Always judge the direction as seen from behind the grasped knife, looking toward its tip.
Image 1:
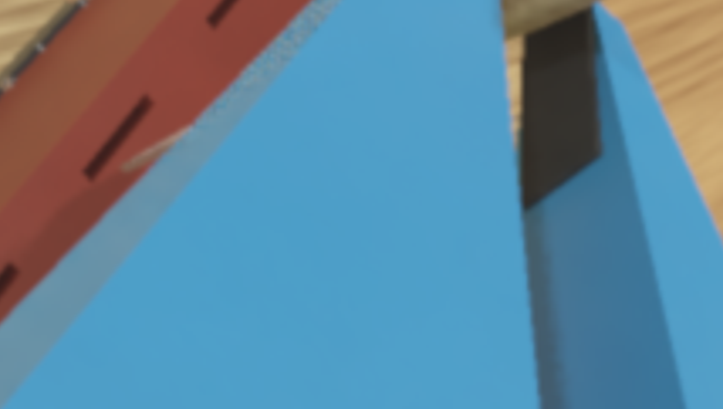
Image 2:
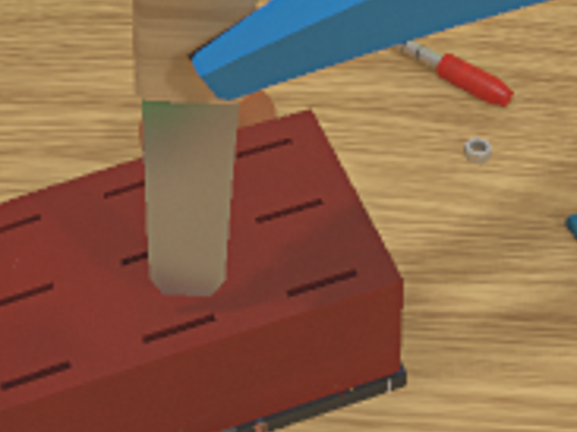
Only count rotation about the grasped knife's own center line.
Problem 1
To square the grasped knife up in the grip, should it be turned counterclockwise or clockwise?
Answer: counterclockwise
